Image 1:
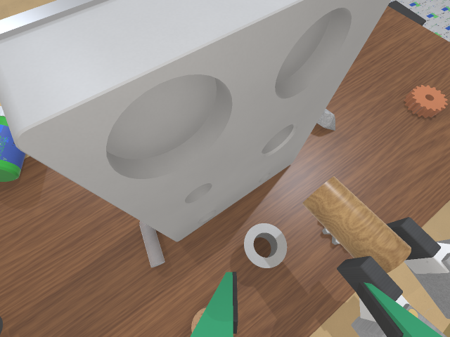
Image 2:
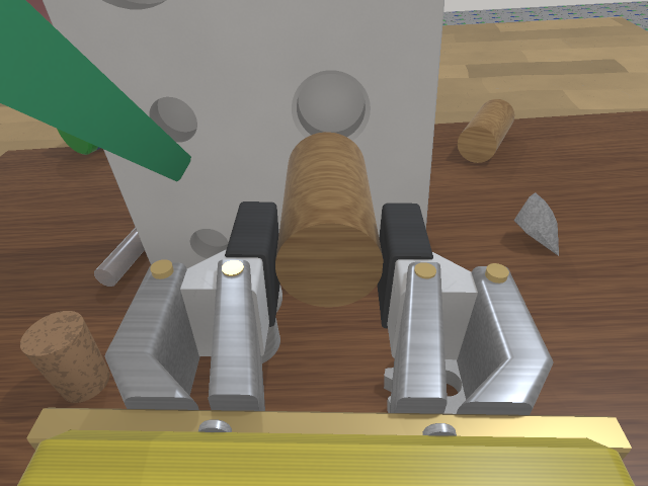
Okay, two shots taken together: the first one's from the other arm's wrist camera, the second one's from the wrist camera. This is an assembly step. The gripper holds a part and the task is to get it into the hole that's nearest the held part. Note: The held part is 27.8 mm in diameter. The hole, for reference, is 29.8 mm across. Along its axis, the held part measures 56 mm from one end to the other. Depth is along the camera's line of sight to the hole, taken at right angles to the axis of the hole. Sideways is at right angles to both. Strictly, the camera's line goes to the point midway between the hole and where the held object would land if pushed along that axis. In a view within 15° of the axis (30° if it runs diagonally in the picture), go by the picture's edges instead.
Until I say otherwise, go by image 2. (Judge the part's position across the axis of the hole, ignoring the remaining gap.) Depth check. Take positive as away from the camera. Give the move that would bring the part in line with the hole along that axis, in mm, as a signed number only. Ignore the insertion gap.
-5

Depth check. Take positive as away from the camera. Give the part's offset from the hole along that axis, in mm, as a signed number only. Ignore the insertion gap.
+5

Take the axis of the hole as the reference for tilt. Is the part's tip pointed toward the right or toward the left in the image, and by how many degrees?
Toward the left, 2°

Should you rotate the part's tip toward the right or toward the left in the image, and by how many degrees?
Toward the right, 2°

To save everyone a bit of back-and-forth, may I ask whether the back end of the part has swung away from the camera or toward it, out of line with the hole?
Toward

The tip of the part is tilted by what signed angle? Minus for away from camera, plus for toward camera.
-2°

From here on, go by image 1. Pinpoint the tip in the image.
[317, 190]

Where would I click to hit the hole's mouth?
[279, 141]

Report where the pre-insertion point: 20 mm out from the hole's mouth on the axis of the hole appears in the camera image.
[297, 161]

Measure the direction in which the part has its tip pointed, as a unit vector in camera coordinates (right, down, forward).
[-0.60, -0.71, 0.36]

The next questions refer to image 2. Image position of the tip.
[326, 168]

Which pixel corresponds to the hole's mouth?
[330, 110]

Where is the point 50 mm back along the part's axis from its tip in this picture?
[329, 253]

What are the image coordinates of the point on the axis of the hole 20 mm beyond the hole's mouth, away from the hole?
[330, 130]

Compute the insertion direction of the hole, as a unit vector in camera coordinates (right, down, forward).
[0.03, -0.61, 0.79]

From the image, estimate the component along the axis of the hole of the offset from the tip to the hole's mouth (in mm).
43 mm

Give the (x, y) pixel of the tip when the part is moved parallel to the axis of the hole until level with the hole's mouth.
[328, 121]

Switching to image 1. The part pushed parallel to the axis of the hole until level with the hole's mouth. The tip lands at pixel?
[276, 145]
